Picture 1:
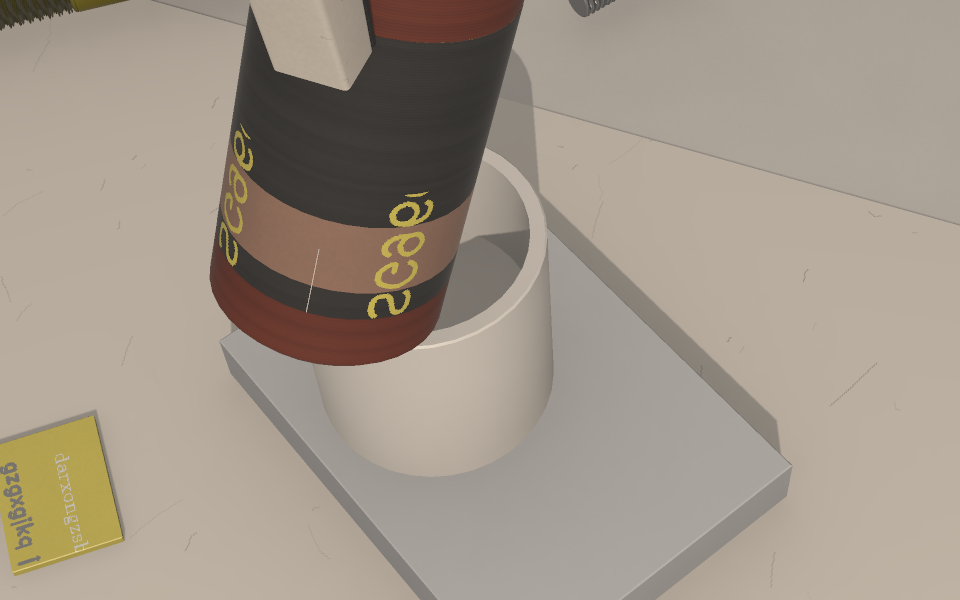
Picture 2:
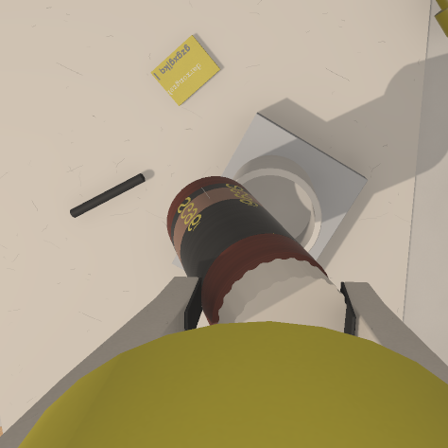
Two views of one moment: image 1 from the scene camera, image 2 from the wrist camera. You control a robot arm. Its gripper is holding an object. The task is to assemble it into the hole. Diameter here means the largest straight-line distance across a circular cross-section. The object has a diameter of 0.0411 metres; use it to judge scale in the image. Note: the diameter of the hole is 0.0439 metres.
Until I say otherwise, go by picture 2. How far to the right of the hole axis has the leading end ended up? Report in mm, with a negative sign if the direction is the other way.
-26
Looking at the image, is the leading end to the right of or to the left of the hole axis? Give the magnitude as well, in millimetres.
left, 26 mm
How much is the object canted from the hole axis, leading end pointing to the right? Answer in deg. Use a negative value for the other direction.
-21
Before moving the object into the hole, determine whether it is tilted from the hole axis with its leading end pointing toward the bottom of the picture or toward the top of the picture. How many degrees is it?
up, 8 degrees
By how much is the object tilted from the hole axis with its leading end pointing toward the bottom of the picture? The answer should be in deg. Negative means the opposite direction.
-8
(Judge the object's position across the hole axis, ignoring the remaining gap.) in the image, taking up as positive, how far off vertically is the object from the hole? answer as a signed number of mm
+5 mm
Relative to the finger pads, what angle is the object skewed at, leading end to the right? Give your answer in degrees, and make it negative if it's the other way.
-22
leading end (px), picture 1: (325, 293)
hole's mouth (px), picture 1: (415, 235)
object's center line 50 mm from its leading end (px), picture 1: (374, 55)
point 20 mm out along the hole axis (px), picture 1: (405, 172)
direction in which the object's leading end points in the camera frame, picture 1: [-0.21, 0.75, 0.63]
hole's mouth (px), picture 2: (270, 219)
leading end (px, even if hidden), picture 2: (211, 218)
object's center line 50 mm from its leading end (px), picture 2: (245, 267)
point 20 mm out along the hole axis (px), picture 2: (269, 230)
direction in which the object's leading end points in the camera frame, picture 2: [-0.37, -0.38, 0.85]
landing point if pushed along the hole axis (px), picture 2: (215, 210)
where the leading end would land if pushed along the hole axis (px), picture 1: (336, 340)
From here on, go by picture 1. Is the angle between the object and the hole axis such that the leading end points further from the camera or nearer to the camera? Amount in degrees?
nearer, 14 degrees
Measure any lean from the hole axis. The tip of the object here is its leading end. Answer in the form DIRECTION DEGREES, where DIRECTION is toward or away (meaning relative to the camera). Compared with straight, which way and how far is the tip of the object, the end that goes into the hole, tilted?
toward 14
